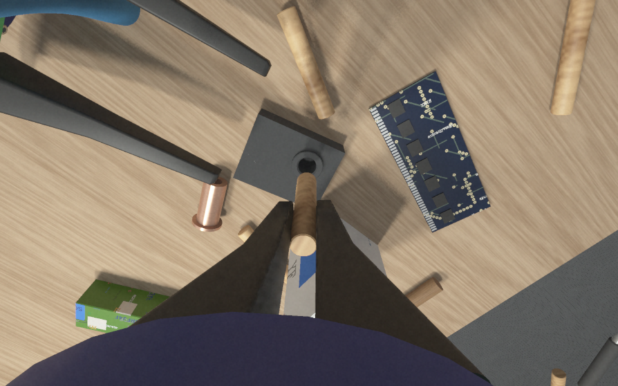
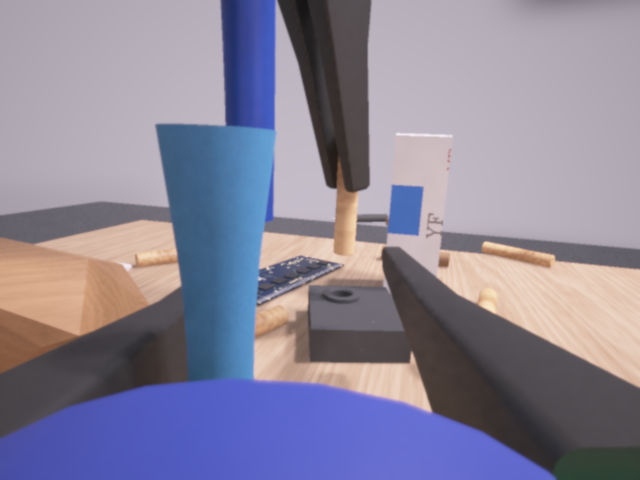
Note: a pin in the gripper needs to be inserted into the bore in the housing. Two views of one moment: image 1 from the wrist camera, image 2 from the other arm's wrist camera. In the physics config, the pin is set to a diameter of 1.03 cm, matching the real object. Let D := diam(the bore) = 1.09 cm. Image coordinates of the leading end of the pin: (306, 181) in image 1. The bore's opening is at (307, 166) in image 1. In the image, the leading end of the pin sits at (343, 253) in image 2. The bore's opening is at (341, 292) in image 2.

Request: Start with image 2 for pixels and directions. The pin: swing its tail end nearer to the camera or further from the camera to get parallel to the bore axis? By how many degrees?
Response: 0 deg
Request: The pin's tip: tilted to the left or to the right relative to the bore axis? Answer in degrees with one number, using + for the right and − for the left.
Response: 0
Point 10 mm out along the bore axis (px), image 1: (306, 173)
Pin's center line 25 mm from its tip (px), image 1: (305, 203)
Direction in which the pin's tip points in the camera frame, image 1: [0.02, -0.45, 0.89]
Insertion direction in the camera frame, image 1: [0.01, -0.44, 0.90]
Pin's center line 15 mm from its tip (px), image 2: (345, 223)
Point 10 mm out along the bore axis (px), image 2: (342, 273)
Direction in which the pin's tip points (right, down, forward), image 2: [-0.05, 0.97, 0.22]
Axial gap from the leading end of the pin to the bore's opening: 20.5 mm
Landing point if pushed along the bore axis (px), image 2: (341, 292)
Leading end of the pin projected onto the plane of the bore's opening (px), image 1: (307, 166)
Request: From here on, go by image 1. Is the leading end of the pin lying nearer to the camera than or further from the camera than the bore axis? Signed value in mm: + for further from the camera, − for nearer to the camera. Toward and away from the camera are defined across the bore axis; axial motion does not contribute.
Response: 0.0
